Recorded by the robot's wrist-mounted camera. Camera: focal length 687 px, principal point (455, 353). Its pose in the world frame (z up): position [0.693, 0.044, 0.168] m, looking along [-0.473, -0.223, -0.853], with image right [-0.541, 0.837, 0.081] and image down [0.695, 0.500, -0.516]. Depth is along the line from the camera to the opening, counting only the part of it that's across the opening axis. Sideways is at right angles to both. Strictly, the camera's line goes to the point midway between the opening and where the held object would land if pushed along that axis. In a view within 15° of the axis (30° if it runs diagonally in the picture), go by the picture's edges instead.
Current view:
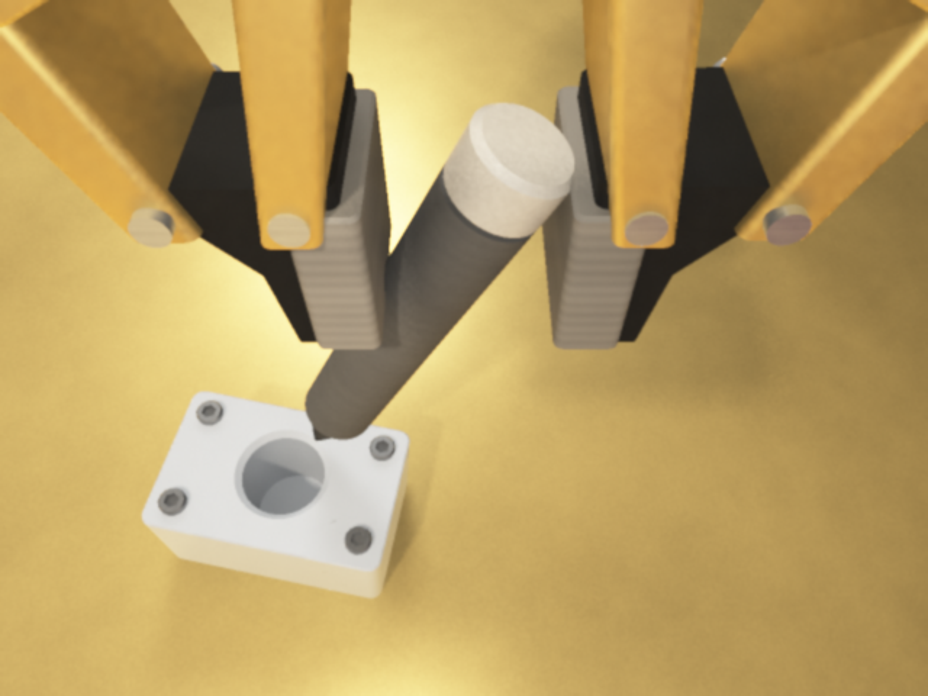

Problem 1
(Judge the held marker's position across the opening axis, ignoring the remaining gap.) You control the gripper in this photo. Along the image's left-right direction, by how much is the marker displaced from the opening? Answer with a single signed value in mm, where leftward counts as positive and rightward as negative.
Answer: -9.0 mm
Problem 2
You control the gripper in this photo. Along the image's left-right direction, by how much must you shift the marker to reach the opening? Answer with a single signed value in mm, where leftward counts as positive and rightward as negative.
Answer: +9.0 mm
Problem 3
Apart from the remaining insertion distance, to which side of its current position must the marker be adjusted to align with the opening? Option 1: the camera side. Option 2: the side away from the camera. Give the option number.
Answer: 1
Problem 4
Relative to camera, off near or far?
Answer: Far
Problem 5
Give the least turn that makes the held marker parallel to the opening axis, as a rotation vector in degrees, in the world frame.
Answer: [17, 10, 0]
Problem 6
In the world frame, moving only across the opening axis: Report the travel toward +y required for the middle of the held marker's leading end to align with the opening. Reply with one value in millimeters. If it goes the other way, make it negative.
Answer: -1.5
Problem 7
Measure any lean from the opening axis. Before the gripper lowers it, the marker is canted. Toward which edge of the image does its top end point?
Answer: Right
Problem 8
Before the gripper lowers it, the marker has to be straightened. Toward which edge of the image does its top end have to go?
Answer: Left
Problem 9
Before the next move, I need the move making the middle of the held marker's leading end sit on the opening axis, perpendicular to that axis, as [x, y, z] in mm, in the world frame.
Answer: [10.0, -1.5, 0.0]
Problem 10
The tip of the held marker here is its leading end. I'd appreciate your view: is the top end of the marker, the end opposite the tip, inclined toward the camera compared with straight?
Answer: Yes
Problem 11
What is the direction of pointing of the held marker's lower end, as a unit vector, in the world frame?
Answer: [0.17, -0.30, -0.94]
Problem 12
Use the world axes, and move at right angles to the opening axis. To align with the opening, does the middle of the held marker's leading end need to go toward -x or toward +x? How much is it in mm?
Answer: 10.0 mm +x
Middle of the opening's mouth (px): (282, 472)
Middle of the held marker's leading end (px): (317, 438)
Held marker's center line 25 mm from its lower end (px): (351, 391)
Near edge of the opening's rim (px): (292, 510)
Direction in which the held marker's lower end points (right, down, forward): [-0.42, 0.46, 0.79]
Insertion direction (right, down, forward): [-0.08, 0.52, 0.85]
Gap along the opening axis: 1.7 mm
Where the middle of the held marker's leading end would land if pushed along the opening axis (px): (317, 441)
